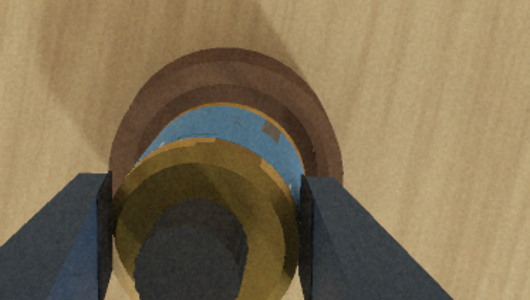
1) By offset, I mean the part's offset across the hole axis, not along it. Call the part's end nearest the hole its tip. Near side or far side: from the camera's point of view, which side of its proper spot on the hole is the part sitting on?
Near side
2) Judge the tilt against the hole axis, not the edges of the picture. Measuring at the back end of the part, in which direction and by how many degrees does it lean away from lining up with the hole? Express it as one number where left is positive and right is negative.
+6°
